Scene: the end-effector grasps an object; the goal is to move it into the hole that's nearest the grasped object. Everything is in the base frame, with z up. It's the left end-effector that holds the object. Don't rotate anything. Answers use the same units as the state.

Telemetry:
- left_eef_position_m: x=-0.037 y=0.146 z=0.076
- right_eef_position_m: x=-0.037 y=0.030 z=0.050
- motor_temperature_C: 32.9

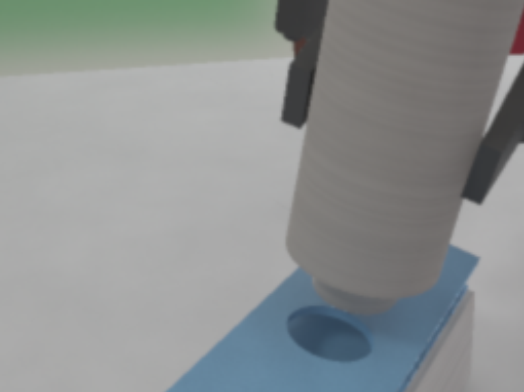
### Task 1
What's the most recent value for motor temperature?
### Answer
32.9 C
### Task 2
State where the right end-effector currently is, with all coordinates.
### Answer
x=-0.037 y=0.030 z=0.050
